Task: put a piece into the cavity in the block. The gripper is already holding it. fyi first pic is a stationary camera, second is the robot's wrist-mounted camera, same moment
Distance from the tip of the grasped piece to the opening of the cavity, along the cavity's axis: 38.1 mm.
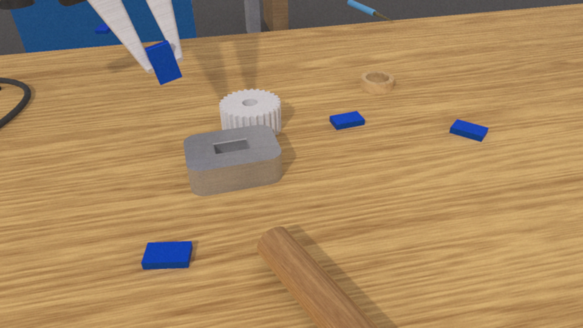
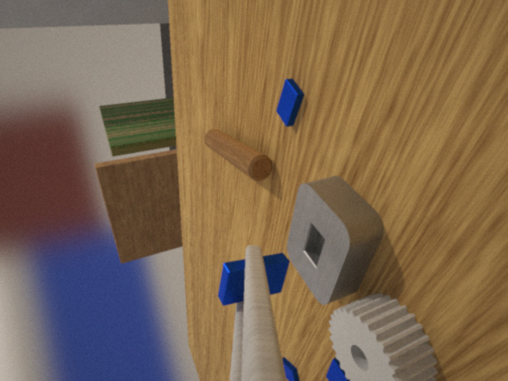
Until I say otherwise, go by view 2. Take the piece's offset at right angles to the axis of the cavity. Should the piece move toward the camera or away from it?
away
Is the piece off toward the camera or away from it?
toward
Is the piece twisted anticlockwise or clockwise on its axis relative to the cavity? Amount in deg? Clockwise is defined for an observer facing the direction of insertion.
Anticlockwise, 9°
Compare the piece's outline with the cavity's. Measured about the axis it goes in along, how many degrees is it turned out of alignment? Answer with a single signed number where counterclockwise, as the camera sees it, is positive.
+9 degrees
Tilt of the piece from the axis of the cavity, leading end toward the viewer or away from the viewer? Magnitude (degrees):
Away, 8°
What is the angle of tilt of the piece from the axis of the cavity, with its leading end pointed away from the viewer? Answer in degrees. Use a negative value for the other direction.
8
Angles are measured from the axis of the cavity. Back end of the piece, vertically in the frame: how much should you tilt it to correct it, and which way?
7°, down
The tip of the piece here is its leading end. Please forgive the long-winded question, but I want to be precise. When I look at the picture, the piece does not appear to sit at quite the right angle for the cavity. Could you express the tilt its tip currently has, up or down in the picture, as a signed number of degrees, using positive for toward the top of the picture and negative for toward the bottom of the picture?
-7°
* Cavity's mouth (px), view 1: (231, 145)
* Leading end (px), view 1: (170, 79)
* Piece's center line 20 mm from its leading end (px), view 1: (158, 50)
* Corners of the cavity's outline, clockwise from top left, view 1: (213, 143), (246, 138), (249, 148), (215, 153)
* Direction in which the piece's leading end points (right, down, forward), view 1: [0.19, 0.76, 0.63]
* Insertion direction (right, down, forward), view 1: [0.02, 0.81, 0.58]
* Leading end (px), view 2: (282, 272)
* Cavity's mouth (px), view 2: (313, 245)
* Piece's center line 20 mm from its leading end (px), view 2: (232, 282)
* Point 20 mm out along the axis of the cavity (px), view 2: (279, 256)
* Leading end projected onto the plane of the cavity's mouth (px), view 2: (363, 243)
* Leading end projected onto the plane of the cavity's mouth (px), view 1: (180, 131)
